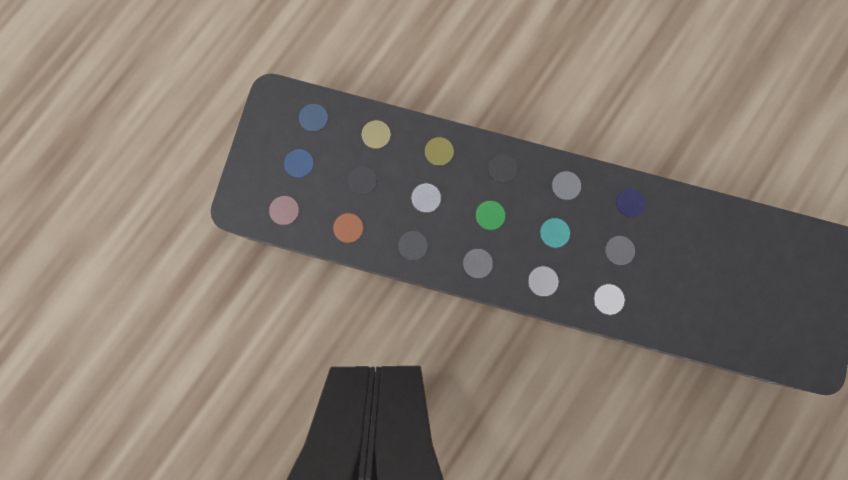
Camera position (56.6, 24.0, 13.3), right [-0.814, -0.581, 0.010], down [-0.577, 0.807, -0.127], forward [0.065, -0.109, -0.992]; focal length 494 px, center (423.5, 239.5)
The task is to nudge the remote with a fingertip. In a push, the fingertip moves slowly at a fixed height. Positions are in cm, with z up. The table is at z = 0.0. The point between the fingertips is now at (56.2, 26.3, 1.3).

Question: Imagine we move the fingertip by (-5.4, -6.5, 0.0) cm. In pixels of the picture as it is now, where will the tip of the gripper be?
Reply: (714, 302)

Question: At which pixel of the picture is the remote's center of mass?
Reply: (531, 233)

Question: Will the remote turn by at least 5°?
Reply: Yes.
